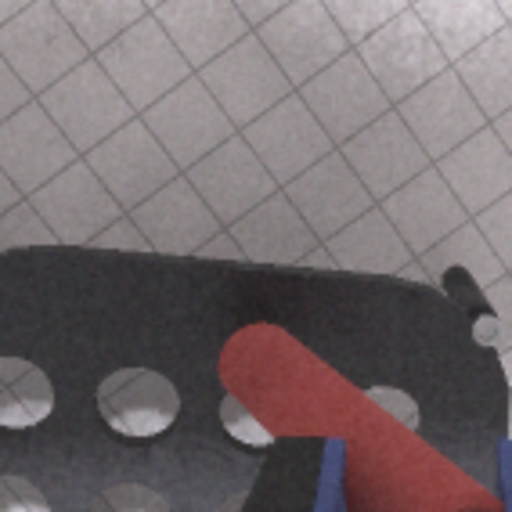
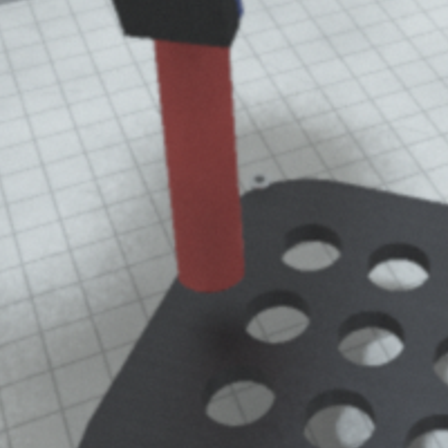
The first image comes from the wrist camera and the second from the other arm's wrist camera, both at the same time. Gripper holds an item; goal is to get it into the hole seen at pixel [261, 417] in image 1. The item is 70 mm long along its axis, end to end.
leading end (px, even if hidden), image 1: [257, 362]
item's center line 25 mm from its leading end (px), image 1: [315, 414]
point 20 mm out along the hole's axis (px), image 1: [264, 466]
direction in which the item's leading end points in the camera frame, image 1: [-0.38, -0.30, 0.87]
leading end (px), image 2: [211, 277]
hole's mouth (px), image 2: [277, 315]
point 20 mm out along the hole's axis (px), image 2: [266, 237]
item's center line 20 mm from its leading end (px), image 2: [203, 174]
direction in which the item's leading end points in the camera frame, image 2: [-0.03, 0.85, 0.52]
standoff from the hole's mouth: 8.3 mm
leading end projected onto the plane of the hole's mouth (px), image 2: [218, 308]
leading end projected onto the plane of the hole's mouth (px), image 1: [256, 345]

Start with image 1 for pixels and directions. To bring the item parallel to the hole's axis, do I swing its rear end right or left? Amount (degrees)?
left, 15 deg

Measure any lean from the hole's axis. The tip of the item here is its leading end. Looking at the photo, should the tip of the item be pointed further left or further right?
It should be pointed further right.

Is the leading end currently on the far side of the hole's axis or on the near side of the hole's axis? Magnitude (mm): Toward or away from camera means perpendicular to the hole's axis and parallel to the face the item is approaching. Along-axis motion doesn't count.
near side, 10.6 mm
